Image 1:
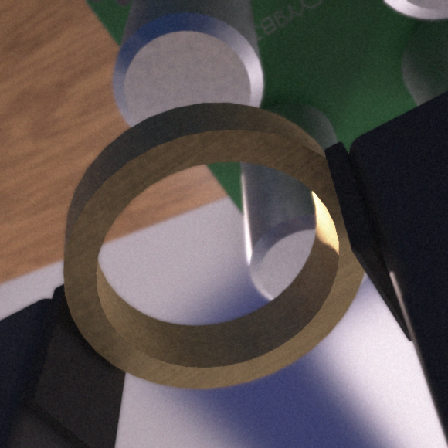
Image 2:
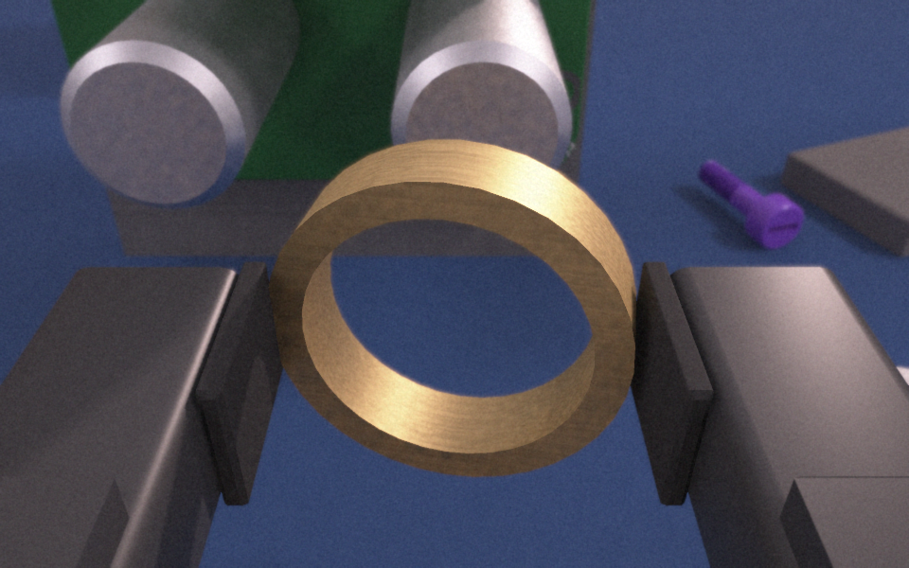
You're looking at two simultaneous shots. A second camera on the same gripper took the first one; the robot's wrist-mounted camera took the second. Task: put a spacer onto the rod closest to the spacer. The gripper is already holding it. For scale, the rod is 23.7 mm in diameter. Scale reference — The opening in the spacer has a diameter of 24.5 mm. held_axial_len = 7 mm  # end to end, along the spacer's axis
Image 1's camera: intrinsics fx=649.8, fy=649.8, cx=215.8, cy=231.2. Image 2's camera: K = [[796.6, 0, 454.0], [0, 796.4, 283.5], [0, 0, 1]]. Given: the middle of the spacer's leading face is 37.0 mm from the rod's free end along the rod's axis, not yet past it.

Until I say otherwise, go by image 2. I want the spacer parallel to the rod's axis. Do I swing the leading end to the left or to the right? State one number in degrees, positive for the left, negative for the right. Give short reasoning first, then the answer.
Leading end at [461, 295]
10 mm back along its center line: [437, 368]
If it were straight, that would be at [462, 369]
The difference has a component of 24.6 px to the left
At about 12.54 px/mm, that's 24.6 / 12.54 = 2.0 mm
Its rear end leans asin(2.0 / 10) = 12° that way, so its leading end points to the right
So: 12
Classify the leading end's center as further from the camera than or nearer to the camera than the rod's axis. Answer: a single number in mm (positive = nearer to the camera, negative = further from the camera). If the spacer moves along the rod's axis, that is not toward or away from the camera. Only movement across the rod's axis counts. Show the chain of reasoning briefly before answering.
Image 2: leading end at [461, 295], rod at [481, 136]
Image 1: leading end at [208, 236], rod at [187, 93]
Let g be the gap along the axis, d the offset away from image 2's camera, and s the offset to the right in image 2
s ≈ -2.9 mm
In image 2 it looks 13.9 mm out along the axis: 0.41 g + 0.91 d + 0.03 s = 13.9
In image 1 it looks 15.2 mm out along the axis: 0.43 g - 0.7 d + 0.57 s = 15.2
Solving: g = 37.0 mm, d = -1.3 mm
So: 1.3
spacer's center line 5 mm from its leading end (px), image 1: [216, 261]
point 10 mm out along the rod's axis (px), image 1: [186, 123]
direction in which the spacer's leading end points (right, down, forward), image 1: [-0.17, -0.50, 0.85]
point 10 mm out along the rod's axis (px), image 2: [484, 171]
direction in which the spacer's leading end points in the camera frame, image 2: [0.20, -0.57, 0.80]
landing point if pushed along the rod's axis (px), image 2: [459, 127]
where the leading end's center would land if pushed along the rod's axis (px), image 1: [208, 90]
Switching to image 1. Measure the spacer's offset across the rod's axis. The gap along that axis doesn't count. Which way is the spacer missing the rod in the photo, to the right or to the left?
It's missing it to the right.
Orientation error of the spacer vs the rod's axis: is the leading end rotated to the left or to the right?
left
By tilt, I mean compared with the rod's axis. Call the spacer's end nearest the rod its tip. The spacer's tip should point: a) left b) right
b
